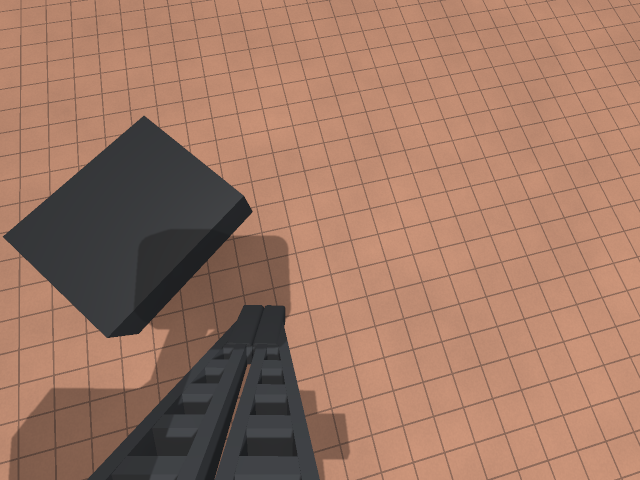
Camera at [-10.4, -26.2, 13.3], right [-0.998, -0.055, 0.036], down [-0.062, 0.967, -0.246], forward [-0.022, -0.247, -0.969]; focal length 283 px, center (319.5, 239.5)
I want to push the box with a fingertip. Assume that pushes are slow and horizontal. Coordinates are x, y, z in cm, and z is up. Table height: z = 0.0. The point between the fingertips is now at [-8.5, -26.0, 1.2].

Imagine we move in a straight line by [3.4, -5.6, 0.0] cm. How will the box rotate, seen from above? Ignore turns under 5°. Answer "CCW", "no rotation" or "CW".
CCW

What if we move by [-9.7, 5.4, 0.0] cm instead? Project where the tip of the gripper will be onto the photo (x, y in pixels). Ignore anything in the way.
[509, 477]
